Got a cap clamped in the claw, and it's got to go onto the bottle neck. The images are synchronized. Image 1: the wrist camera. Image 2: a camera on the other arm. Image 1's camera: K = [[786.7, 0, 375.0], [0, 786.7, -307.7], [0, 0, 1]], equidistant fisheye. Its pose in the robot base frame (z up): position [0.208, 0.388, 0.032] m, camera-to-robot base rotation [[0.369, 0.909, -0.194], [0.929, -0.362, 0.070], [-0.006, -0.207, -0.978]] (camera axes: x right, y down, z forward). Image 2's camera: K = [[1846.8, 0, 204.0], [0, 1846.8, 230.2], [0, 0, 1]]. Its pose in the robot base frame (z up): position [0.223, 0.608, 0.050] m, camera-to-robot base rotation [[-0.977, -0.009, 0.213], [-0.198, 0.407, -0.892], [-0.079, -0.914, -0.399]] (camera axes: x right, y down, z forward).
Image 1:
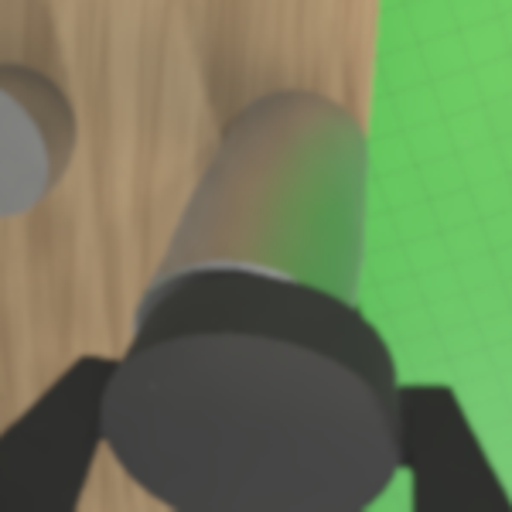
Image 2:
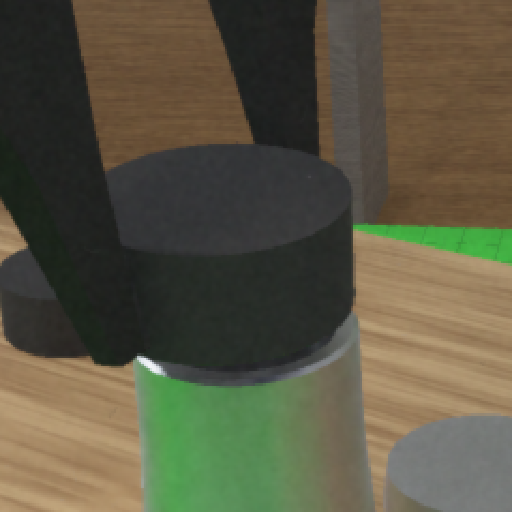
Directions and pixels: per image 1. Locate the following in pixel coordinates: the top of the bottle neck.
(238, 351)
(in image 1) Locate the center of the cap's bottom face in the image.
(263, 377)
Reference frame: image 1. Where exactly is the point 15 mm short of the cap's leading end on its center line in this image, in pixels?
(251, 428)
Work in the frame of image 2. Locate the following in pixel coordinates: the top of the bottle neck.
(243, 327)
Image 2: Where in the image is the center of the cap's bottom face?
(221, 301)
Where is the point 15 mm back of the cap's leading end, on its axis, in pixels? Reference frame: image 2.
(216, 220)
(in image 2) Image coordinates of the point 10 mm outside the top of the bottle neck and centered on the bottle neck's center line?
(239, 274)
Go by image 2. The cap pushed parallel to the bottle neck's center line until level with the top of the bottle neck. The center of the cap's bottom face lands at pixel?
(225, 339)
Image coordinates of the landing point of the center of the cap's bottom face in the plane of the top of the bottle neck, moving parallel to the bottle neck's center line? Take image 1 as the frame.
(268, 355)
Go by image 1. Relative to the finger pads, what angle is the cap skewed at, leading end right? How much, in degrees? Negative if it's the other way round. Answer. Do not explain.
-1
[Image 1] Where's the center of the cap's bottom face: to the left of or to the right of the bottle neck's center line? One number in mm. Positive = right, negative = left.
5
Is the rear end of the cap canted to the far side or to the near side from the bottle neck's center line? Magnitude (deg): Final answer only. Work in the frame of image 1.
Near side, 2°
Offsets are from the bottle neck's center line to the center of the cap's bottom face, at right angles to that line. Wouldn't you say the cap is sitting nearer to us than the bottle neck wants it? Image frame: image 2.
Yes
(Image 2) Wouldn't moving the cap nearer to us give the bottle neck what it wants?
No
